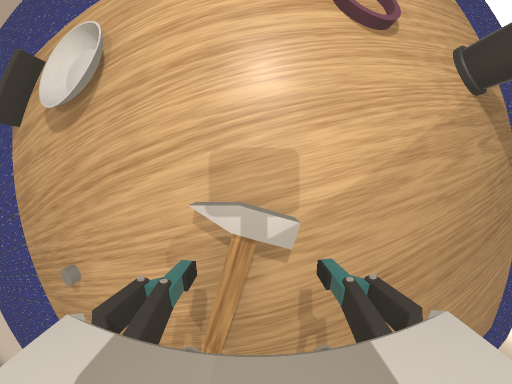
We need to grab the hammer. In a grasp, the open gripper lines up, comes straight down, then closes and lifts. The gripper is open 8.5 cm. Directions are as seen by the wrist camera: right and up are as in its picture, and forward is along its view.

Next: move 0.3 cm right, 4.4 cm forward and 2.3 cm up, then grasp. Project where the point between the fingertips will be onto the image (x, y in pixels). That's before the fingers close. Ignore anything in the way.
[259, 226]

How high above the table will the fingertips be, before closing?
1.0 cm

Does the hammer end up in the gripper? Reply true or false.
true

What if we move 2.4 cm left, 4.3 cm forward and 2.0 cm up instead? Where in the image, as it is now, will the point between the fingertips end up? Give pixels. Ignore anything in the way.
[229, 229]

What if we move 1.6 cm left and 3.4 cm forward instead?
[238, 255]

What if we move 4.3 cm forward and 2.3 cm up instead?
[256, 227]

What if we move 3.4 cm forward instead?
[256, 255]

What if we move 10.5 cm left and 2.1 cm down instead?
[128, 283]

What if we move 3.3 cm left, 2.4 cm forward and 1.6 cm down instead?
[217, 276]

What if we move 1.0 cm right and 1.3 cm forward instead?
[270, 263]

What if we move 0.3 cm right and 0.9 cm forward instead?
[260, 265]
